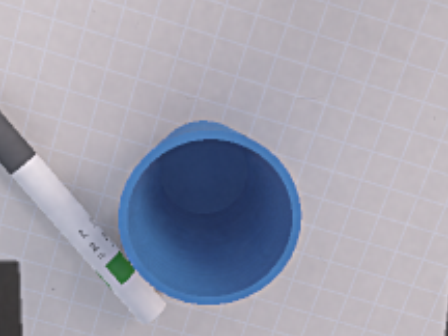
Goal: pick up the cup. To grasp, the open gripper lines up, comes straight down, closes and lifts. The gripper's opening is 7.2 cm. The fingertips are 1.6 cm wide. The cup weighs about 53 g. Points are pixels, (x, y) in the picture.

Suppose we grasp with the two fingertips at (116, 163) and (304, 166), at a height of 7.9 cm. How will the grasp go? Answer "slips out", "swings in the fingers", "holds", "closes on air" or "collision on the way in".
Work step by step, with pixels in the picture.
Way in: clear.
The fingers overlap it by 0.3 cm from their tips.
Width at the pads: 6.5 cm
Once gripped, the pads press on it about 20° from head-on.
Weight: about 53 g
Center of mass: (206, 190), 2.3 cm horizontally from the middle of where it's gripped
The pads can hold that.
Answer: holds
